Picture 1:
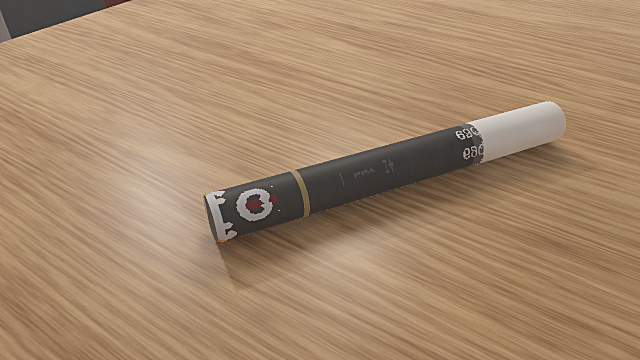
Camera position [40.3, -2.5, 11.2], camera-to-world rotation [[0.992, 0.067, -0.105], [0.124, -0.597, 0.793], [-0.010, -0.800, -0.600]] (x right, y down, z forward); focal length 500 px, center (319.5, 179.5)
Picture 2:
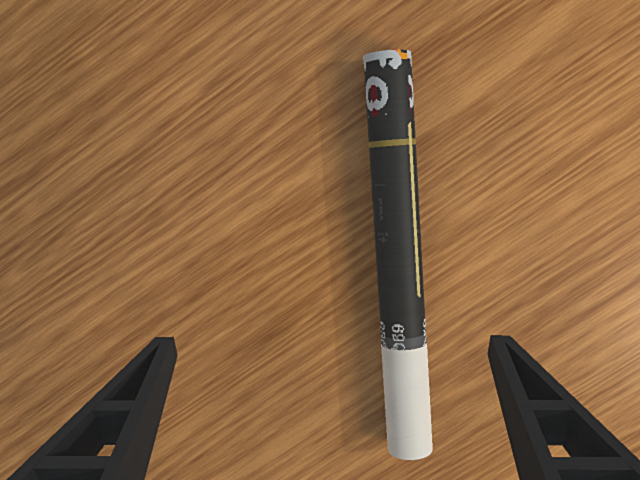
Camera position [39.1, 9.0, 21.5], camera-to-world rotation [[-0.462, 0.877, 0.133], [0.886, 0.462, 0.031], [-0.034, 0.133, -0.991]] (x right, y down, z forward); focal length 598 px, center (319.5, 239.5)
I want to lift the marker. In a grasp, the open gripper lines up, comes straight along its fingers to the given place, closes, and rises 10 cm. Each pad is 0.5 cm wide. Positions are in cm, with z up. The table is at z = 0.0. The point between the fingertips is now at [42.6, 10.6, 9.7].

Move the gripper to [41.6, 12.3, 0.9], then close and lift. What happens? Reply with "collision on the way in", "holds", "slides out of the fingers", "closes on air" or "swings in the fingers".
holds

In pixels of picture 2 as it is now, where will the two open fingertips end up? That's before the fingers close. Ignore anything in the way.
[300, 268] and [483, 266]
